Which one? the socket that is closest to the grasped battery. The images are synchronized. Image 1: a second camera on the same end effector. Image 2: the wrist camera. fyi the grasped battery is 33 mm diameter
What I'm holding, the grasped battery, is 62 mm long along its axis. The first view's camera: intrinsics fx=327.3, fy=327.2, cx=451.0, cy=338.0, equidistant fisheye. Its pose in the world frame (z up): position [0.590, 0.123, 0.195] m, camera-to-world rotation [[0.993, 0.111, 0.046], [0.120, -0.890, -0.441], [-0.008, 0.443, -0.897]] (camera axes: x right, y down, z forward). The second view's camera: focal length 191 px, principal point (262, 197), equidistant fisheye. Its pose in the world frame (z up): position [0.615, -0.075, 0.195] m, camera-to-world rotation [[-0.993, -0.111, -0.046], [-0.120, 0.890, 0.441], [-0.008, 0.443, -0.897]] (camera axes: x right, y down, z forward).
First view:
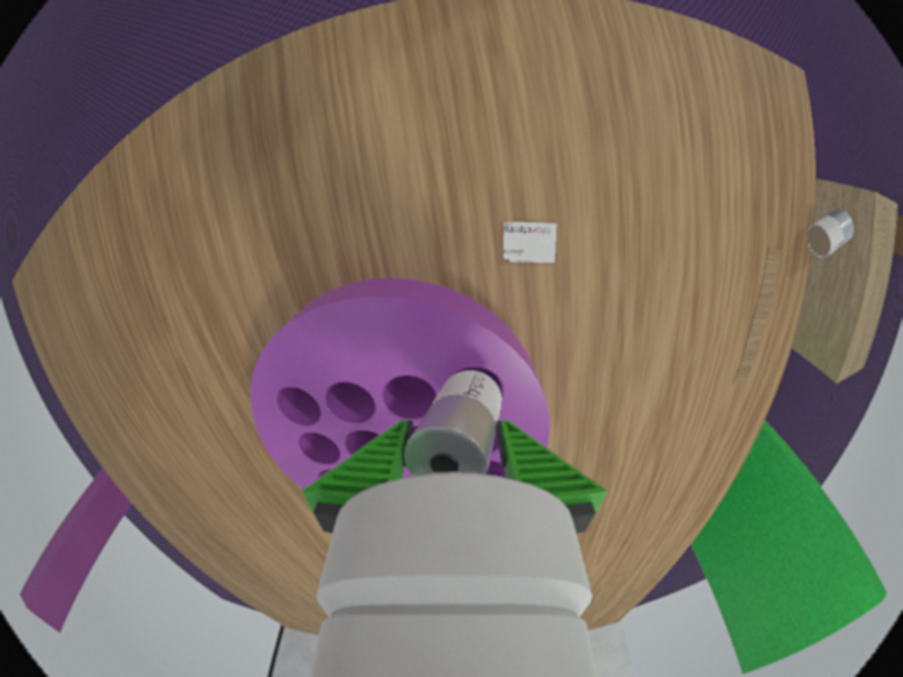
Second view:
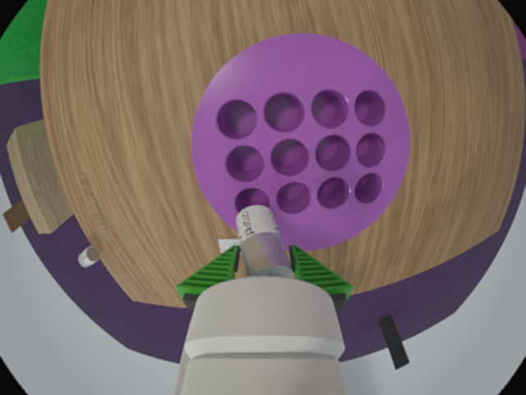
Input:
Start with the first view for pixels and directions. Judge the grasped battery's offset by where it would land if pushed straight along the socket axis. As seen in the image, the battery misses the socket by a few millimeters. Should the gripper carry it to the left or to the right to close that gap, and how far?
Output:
To the right, 2.0 mm

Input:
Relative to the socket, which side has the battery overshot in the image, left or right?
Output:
Left

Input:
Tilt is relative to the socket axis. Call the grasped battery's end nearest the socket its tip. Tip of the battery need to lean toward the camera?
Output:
Yes

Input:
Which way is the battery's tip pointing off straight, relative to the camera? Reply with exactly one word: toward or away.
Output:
away

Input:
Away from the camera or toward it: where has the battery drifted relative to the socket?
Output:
Toward it

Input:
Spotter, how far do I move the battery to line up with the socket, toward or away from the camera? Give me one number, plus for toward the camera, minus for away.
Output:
-6.7 mm
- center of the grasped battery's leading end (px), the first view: (471, 398)
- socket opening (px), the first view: (474, 392)
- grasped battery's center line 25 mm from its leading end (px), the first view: (462, 420)
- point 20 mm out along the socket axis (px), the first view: (475, 413)
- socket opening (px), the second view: (252, 204)
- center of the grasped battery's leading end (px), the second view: (254, 219)
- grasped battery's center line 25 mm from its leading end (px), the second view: (260, 240)
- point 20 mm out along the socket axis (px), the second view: (251, 215)
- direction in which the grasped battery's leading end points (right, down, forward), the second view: [-0.20, -0.60, 0.77]
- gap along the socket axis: 15.4 mm
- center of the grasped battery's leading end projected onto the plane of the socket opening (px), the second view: (255, 210)
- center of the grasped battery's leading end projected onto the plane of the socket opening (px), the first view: (470, 383)
